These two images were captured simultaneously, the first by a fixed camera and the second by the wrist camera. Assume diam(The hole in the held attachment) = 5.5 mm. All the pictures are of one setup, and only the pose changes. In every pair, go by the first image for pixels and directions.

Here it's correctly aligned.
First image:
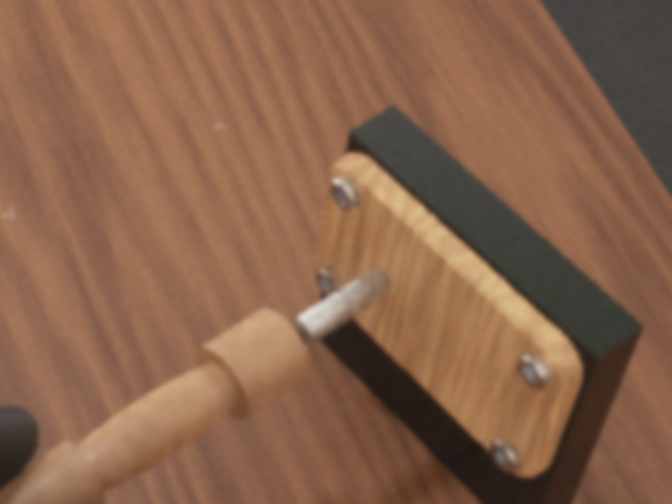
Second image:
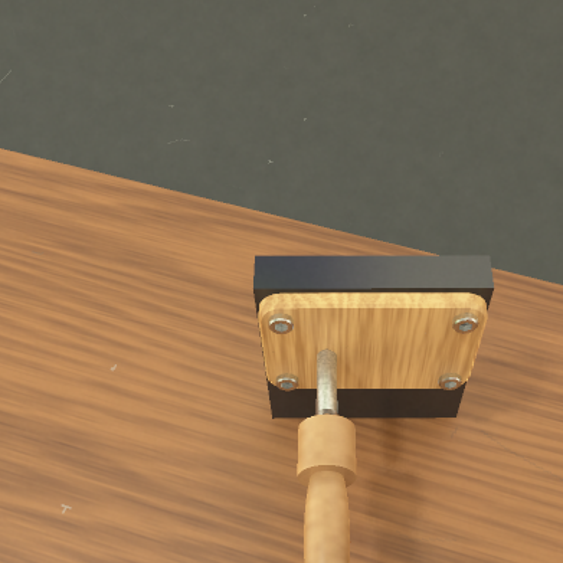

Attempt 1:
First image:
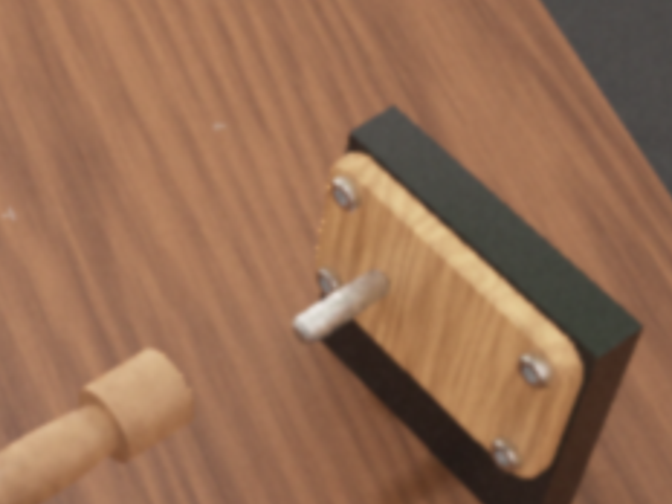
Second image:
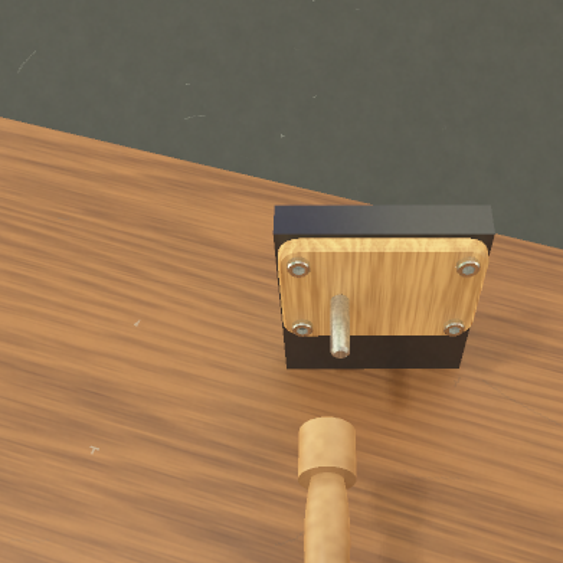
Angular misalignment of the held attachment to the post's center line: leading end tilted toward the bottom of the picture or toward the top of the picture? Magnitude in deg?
0.7 degrees down
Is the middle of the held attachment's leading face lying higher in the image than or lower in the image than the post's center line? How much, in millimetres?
4 mm higher
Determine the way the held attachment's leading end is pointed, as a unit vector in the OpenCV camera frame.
[0.81, -0.46, 0.35]

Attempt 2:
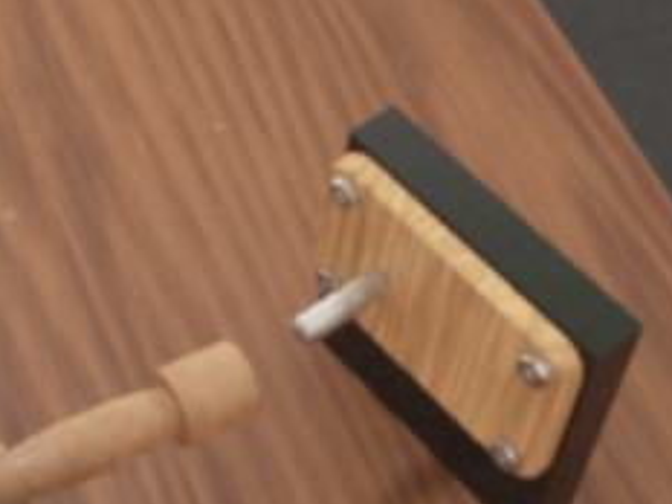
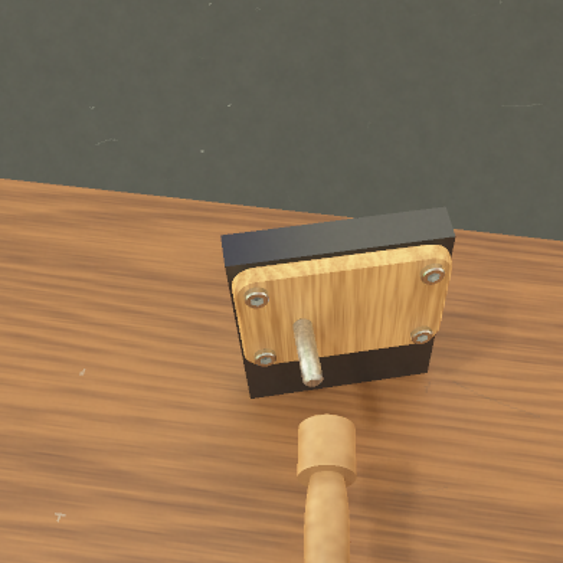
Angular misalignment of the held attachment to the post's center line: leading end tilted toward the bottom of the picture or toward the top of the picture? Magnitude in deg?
8.9 degrees down
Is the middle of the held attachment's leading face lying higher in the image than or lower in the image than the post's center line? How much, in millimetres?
1 mm lower
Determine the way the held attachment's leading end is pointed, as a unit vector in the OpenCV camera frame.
[0.90, -0.36, 0.25]

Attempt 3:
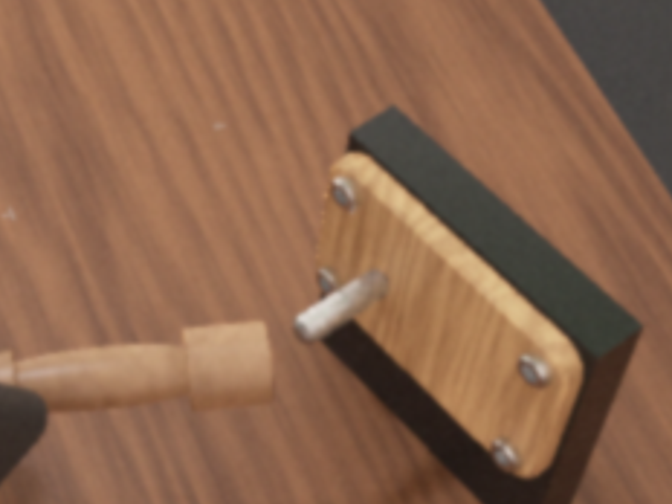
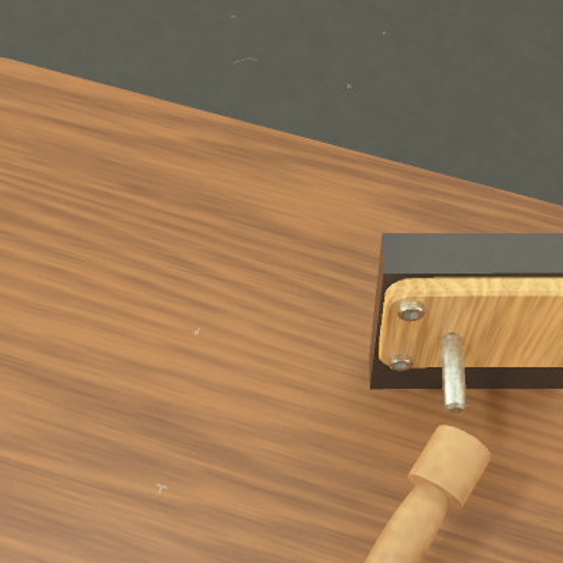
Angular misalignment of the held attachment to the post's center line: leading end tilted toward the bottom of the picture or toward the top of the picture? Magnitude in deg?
27.4 degrees down
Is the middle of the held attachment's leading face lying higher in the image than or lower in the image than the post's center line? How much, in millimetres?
1 mm lower
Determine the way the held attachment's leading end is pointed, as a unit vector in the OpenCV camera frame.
[0.99, -0.10, -0.05]

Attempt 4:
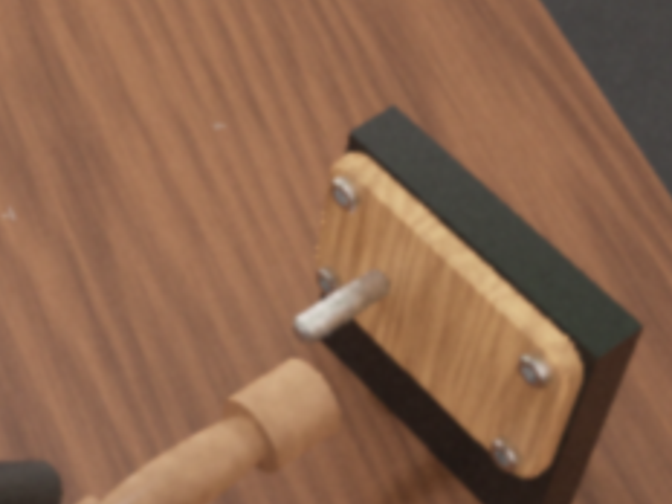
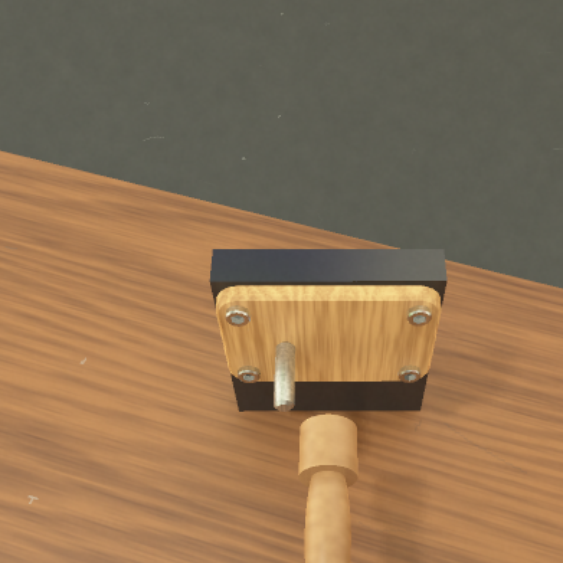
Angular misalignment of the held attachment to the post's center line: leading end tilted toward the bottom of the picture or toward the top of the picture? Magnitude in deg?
0.3 degrees down
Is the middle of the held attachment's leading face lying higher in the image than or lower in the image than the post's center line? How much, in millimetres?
9 mm lower
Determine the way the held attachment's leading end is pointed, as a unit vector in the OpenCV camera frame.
[0.82, -0.47, 0.33]
